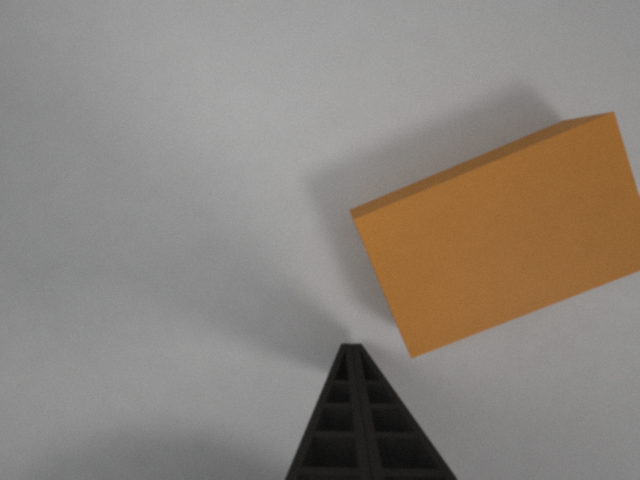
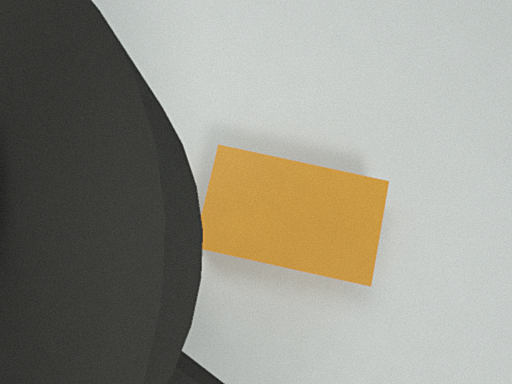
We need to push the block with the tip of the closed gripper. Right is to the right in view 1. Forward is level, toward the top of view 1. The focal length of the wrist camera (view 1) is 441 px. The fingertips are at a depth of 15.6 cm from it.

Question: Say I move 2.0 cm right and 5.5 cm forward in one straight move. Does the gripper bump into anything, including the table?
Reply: Yes

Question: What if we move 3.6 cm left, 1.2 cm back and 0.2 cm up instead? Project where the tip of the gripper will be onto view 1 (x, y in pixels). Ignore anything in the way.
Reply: (247, 398)
